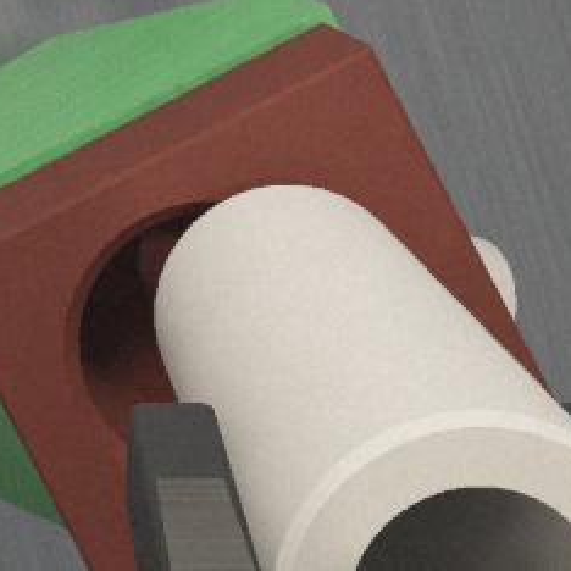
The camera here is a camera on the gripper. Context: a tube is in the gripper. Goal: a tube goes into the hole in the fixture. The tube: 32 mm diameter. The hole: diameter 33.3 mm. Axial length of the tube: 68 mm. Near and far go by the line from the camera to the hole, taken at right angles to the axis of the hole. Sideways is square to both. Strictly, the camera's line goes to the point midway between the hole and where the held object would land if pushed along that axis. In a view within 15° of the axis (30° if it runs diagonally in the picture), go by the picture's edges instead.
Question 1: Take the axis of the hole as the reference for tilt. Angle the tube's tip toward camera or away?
away

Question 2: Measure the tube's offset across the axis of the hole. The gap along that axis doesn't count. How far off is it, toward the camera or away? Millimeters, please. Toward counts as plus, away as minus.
+1.1 mm

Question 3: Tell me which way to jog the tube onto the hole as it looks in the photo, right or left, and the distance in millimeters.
Left, 10.0 millimeters

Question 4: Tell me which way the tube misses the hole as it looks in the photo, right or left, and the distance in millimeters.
Right, 10.0 millimeters
